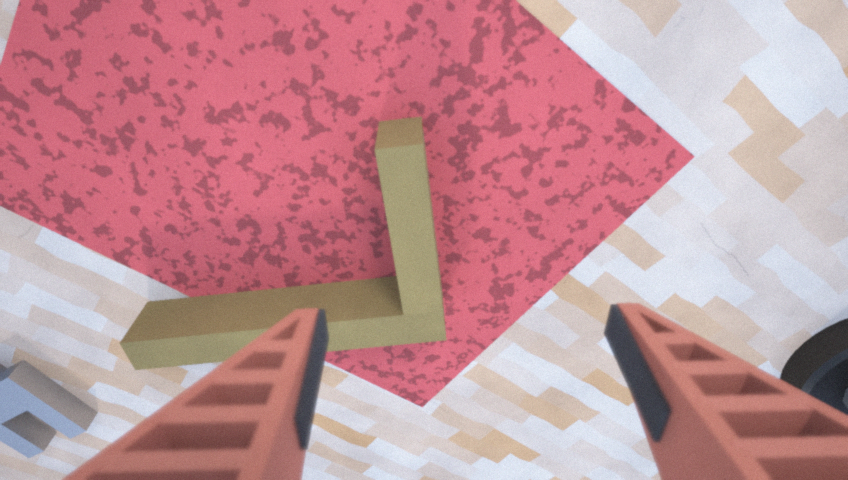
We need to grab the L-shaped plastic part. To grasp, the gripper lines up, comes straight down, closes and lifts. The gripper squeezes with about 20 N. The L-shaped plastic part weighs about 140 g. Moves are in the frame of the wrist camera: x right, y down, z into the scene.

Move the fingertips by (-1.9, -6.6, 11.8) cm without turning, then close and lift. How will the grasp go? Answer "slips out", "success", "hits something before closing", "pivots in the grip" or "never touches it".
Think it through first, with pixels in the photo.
Open fingertips: (335, 126) and (466, 125)
Their height above the table: 1.0 cm
Way in: clear.
The fingers overlap it by 2.3 cm from their tips.
Width at the pads: 1.9 cm
Once gripped, the pads press on it head-on.
Weight: about 140 g
Center of mass: (329, 287), 9.1 cm horizontally from the middle of where it's gripped
The pads can hold that.
Answer: success
